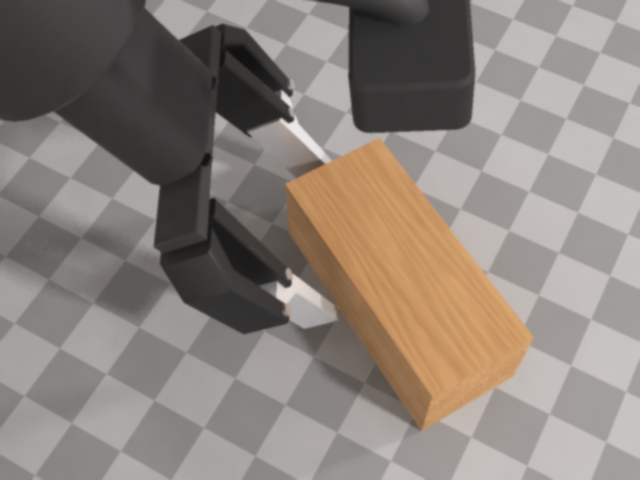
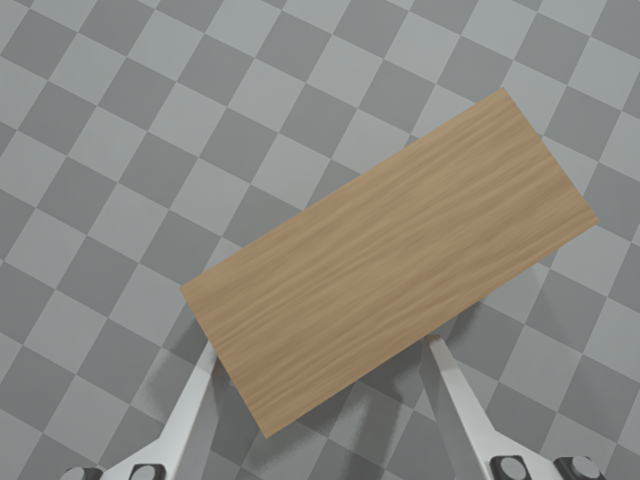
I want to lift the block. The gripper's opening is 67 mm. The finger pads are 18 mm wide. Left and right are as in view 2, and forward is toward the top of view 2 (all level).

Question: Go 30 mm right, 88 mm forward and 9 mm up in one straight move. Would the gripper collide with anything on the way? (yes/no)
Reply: yes
